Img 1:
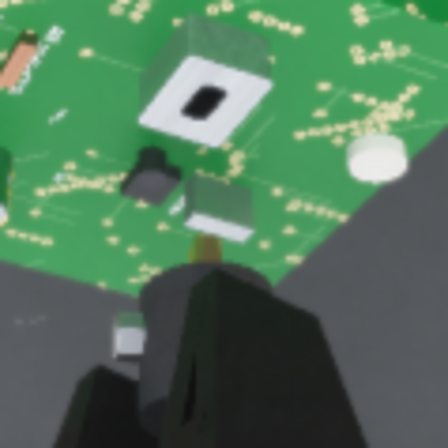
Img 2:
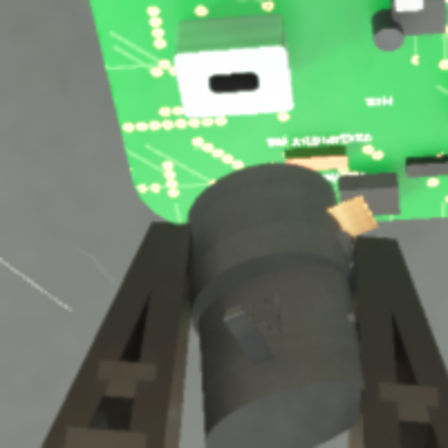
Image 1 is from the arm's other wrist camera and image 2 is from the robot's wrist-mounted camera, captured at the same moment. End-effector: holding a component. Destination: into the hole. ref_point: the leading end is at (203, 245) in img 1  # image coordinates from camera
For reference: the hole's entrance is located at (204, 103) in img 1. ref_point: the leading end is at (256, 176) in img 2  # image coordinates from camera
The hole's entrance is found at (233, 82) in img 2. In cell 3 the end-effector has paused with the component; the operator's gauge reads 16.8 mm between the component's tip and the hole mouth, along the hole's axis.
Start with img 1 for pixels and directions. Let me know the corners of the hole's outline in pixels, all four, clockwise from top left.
(204, 83), (229, 91), (204, 122), (179, 114)
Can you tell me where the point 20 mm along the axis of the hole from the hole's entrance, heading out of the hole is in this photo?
(208, 256)
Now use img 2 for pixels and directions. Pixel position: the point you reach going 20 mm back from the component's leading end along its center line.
(275, 322)
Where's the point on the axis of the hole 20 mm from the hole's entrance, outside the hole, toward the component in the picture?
(230, 208)
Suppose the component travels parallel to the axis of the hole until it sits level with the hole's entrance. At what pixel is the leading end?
(256, 74)
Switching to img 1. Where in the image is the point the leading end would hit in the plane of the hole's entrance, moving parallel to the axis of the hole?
(201, 120)
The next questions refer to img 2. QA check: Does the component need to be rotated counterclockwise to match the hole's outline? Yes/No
No
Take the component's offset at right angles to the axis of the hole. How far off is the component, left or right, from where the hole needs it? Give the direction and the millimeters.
3 mm right
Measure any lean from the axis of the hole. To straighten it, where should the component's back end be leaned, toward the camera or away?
It should be leaned away from the camera.
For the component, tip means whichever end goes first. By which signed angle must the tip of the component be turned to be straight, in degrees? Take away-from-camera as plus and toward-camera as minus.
-4°
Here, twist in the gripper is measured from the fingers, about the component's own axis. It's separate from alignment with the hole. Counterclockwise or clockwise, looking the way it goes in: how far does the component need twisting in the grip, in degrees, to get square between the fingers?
clockwise, 26 degrees
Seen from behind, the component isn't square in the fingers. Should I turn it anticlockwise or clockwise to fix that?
clockwise
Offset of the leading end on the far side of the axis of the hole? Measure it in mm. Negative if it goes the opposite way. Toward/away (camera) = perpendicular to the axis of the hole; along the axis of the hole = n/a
-2
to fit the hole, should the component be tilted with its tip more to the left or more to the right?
right
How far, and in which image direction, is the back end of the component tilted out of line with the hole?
5° to the right
